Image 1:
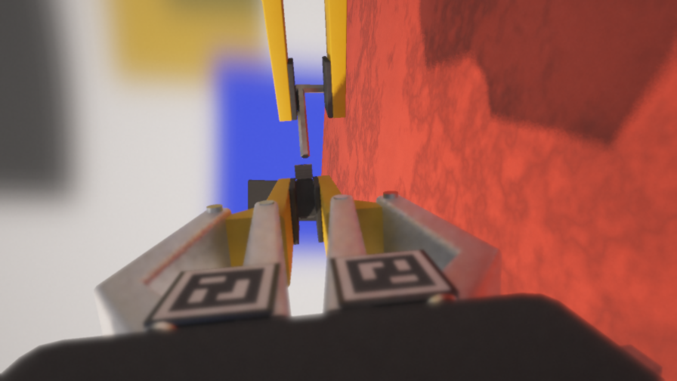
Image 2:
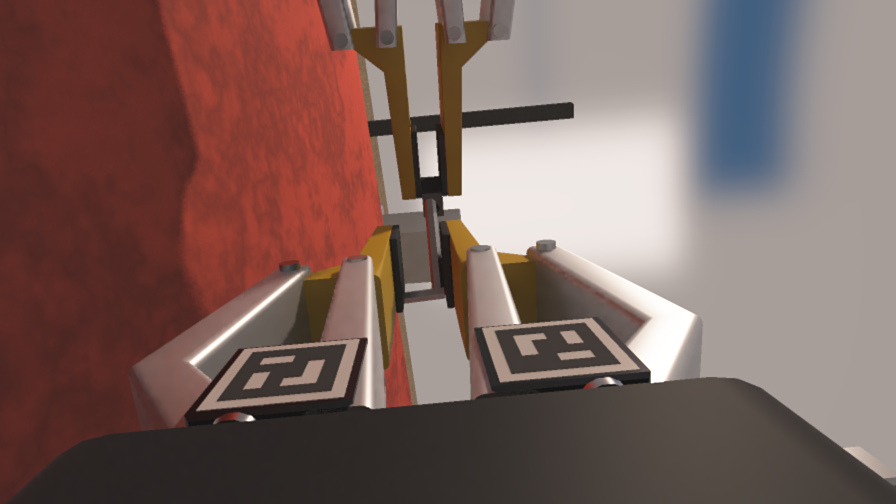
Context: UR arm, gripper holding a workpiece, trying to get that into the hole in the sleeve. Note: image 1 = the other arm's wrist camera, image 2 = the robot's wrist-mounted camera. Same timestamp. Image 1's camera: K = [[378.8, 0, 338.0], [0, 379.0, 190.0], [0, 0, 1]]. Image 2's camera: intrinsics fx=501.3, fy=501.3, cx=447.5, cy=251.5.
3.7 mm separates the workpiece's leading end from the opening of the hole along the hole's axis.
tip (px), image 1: (305,156)
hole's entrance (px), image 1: (303,164)
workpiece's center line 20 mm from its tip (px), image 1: (302,118)
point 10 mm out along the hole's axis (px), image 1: (301,142)
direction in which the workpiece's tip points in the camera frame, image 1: [0.10, 0.91, -0.40]
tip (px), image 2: (429,201)
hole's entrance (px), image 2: (433,208)
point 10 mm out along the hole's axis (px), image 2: (434,220)
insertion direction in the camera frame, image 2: [-0.08, -0.51, 0.86]
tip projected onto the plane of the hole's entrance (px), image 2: (429,197)
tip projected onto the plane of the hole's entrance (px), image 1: (305,165)

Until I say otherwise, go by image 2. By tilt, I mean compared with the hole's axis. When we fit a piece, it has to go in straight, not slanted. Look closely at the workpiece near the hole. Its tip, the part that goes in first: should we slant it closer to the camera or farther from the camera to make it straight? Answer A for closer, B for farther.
B

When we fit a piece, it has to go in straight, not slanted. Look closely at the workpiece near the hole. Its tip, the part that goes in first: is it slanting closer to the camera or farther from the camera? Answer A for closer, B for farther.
A

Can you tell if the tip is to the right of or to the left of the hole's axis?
left

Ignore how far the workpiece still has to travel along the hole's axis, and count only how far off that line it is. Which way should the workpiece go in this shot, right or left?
It should go right.

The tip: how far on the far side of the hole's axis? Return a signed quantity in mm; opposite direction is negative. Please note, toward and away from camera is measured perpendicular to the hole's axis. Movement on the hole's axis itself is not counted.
-4.9

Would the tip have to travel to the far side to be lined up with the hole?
yes
